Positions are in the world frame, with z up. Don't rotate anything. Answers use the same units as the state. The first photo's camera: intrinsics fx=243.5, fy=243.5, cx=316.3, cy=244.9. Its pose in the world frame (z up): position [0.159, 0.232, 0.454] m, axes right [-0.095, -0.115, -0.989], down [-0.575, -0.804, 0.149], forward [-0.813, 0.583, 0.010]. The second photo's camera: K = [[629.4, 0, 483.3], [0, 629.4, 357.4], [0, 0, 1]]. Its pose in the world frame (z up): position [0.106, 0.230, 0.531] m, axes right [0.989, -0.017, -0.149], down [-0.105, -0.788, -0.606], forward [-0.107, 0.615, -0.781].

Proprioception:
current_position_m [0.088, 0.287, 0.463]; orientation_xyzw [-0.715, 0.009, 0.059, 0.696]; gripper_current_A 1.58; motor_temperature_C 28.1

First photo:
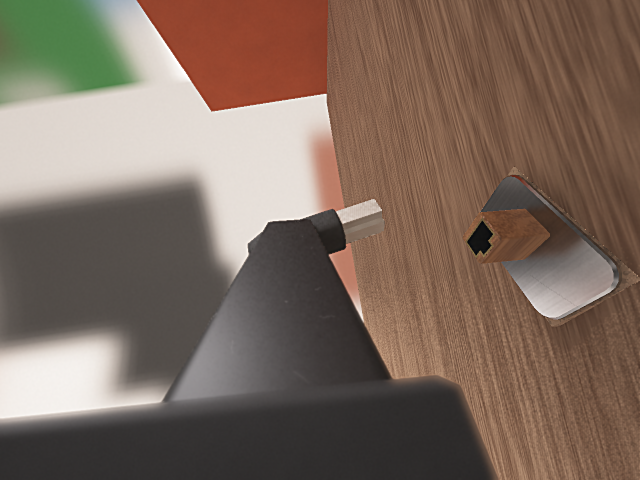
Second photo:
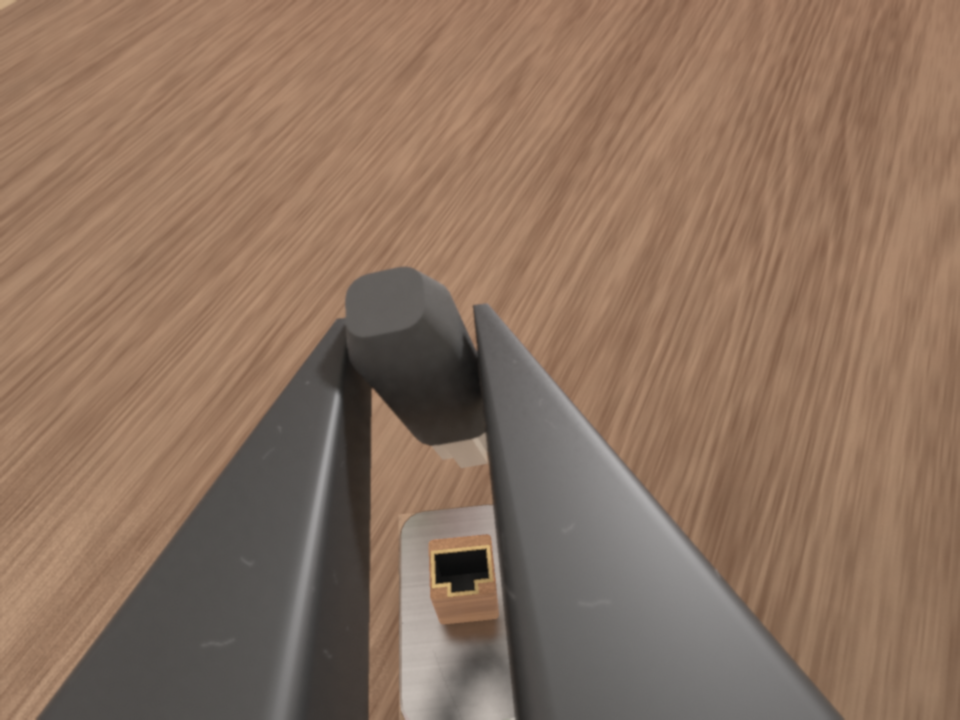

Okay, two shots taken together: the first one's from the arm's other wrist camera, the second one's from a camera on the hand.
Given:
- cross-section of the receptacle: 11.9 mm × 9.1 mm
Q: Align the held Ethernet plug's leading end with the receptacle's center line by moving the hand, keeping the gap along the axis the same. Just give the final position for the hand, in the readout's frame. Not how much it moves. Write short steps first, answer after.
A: Now at [0.088, 0.287, 0.463]
Move by [-0.005, -0.011, 0.001]
x: 0.088 - 0.005 = 0.083
y: 0.287 - 0.011 = 0.276
z: 0.463 + 0.001 = 0.464
Answer: [0.083, 0.276, 0.464]
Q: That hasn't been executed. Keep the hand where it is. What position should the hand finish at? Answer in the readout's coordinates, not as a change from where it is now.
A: [0.088, 0.287, 0.463]
